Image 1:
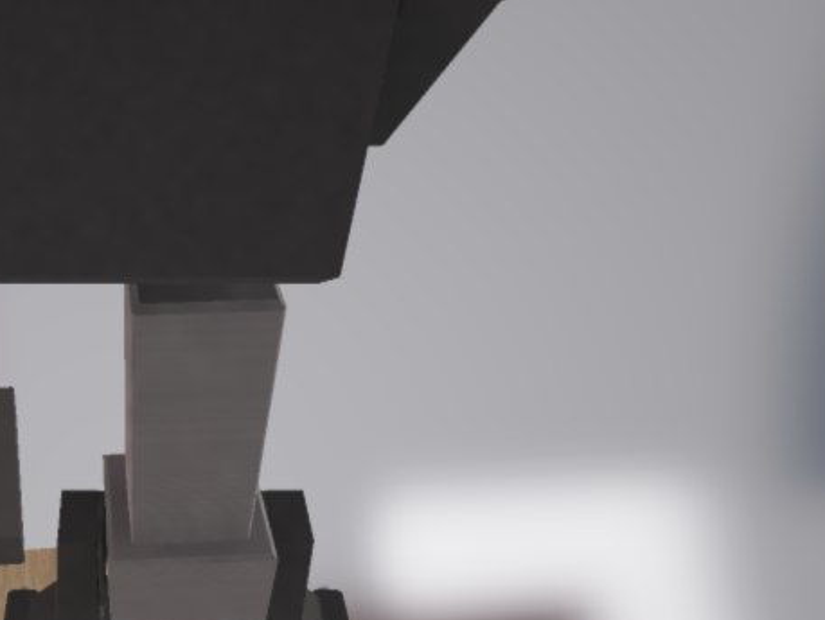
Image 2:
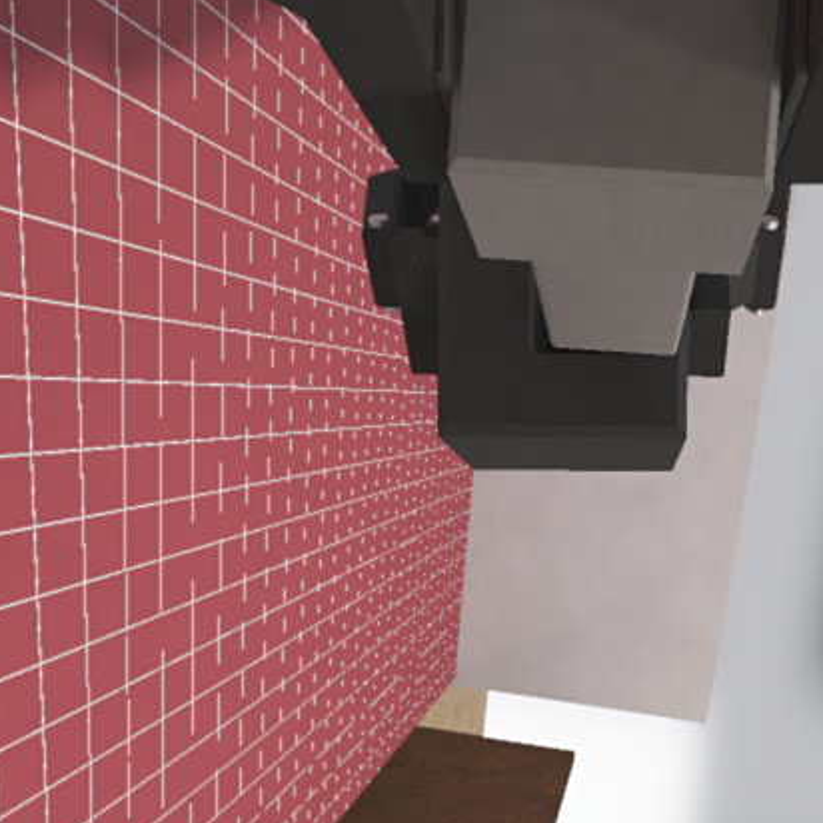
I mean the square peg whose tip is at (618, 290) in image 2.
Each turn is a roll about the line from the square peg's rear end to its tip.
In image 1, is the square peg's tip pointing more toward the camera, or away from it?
Toward
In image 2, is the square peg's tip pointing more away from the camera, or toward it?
Away
